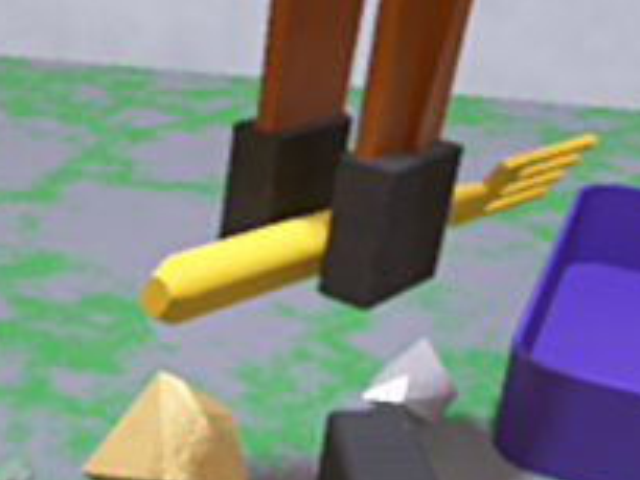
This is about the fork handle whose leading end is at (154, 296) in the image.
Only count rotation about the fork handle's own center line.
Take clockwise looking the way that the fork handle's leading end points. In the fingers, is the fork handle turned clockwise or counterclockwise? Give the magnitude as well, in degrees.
30 deg counterclockwise
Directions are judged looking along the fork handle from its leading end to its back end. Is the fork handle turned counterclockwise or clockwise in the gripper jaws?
Clockwise
